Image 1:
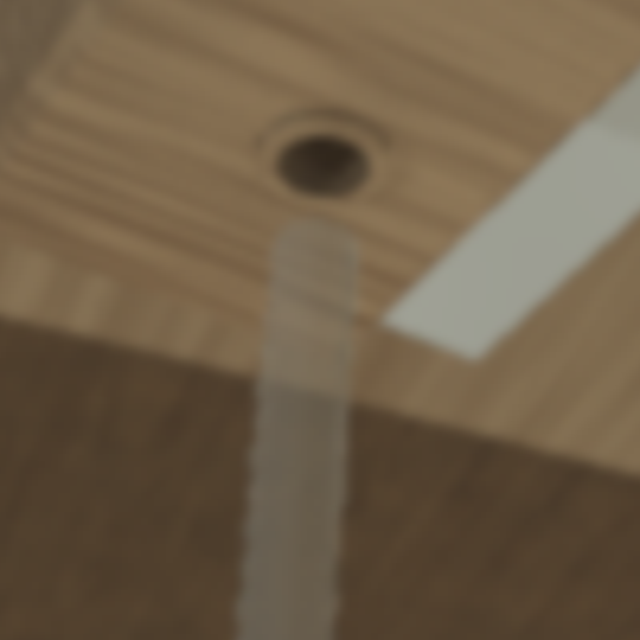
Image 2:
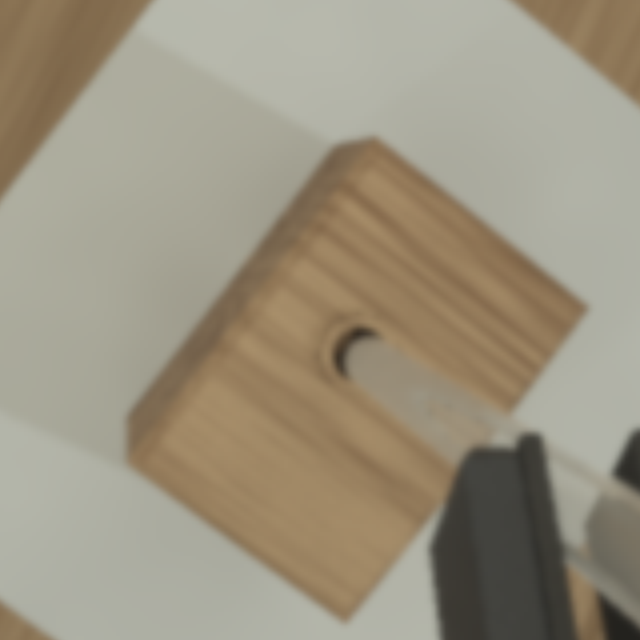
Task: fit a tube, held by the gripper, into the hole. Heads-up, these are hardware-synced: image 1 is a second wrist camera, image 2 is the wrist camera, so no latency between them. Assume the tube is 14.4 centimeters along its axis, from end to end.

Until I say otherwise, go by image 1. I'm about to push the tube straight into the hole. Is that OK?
Yes. It's lined up and straight, so push it straight in.
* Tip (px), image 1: (316, 245)
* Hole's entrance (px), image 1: (323, 167)
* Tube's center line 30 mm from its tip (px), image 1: (288, 597)
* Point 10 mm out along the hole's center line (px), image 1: (314, 269)
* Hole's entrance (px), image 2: (360, 354)
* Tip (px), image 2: (370, 362)
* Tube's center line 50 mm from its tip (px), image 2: (464, 429)
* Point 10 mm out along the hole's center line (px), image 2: (373, 364)
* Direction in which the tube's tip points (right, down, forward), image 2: [0.00, -0.03, 1.00]
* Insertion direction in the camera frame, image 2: [0.00, -0.03, 1.00]
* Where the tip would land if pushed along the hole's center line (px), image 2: (360, 354)
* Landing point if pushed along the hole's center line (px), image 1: (323, 167)
